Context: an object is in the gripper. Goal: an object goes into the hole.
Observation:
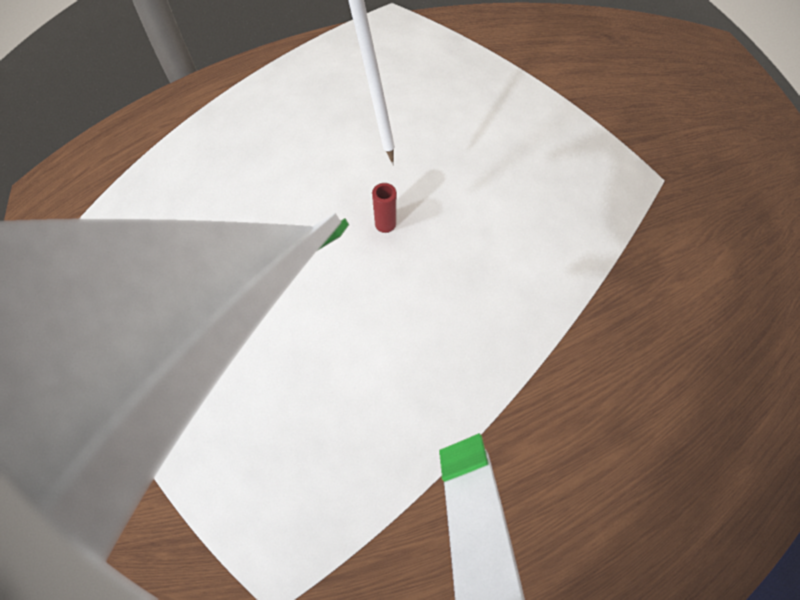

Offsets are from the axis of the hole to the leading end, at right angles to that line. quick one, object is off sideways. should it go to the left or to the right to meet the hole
to the left
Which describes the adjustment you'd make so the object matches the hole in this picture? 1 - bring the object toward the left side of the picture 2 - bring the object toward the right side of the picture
1
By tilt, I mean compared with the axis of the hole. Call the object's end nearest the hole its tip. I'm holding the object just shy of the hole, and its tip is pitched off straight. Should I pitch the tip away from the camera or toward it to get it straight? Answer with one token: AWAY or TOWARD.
AWAY
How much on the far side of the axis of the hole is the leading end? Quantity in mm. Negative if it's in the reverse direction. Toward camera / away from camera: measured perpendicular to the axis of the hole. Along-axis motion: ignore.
3.7
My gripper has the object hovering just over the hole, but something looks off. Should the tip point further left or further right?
Further left.
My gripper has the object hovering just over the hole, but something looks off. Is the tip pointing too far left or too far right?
Too far right.
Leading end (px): [393, 165]
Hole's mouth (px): [384, 192]
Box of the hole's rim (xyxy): [375, 185, 392, 199]
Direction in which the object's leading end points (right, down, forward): [0.16, 0.55, 0.82]
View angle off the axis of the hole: 34°
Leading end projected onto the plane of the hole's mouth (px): [393, 187]
